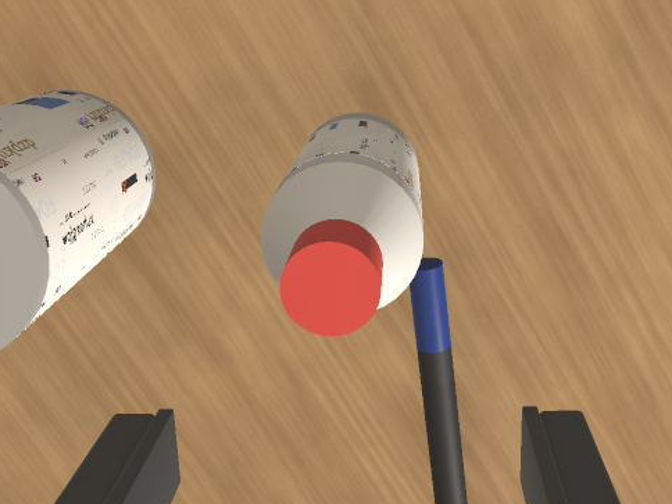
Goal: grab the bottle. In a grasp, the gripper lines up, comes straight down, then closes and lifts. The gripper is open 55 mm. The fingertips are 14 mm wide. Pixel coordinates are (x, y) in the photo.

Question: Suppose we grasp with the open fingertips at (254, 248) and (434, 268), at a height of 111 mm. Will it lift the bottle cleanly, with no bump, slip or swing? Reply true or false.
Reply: true
